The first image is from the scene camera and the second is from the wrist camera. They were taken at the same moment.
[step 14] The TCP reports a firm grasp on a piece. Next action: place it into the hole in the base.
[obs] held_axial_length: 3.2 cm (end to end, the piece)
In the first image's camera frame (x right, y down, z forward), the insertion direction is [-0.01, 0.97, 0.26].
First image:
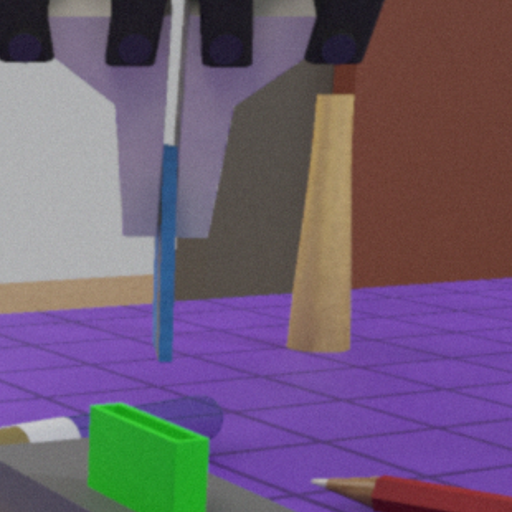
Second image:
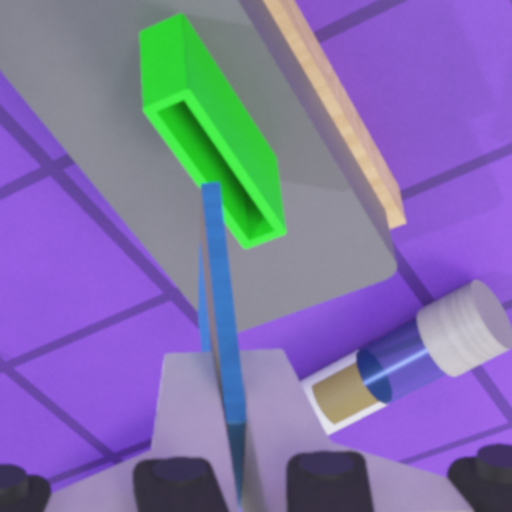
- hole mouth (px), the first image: [147, 421]
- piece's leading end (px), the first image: [161, 351]
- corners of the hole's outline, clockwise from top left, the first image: [99, 406], [118, 404], [199, 438], [178, 440]
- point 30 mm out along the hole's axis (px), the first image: [154, 231]
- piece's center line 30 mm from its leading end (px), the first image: [166, 158]
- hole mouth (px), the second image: [218, 174]
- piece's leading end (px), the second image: [207, 251]
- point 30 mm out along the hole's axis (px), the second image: [237, 368]
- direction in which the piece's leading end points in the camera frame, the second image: [-0.06, -0.80, 0.59]
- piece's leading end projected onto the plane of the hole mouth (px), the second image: [202, 185]
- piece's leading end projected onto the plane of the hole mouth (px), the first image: [158, 419]
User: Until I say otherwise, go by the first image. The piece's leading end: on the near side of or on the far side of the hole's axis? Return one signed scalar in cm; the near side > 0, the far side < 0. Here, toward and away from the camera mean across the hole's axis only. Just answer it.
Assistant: -0.19
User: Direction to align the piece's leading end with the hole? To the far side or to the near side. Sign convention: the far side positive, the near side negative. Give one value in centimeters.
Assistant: -0.19
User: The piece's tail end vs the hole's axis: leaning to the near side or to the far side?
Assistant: far side
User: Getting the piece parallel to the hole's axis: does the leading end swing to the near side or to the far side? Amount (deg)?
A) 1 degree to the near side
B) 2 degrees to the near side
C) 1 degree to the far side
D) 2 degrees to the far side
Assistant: D
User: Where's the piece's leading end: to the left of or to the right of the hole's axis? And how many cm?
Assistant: right, 0.19 cm
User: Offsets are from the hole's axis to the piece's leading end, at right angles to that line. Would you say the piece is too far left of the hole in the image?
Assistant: No
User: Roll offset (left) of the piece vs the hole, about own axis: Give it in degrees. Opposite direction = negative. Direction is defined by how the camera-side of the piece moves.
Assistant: 27
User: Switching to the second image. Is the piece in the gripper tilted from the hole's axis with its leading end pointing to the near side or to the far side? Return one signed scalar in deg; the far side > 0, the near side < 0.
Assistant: -2
